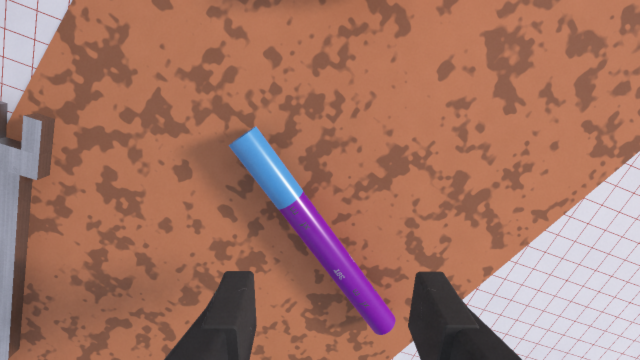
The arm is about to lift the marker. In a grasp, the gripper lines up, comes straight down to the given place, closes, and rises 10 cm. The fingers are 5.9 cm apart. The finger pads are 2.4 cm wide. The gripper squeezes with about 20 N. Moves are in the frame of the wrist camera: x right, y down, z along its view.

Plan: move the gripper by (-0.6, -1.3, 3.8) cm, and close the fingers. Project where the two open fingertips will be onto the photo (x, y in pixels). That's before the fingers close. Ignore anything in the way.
(259, 244) and (376, 245)

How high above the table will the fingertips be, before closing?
2.2 cm

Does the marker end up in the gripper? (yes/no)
no

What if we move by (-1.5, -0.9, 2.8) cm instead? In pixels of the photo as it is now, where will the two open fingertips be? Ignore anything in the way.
(235, 258) and (362, 259)

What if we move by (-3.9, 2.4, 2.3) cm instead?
(178, 335) and (310, 334)

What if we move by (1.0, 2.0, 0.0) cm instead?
(283, 354) and (438, 353)

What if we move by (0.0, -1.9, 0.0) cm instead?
(255, 248) and (411, 249)

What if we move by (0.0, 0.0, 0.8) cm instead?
(259, 292) and (405, 292)

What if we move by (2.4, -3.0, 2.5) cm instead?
(318, 213) and (446, 214)
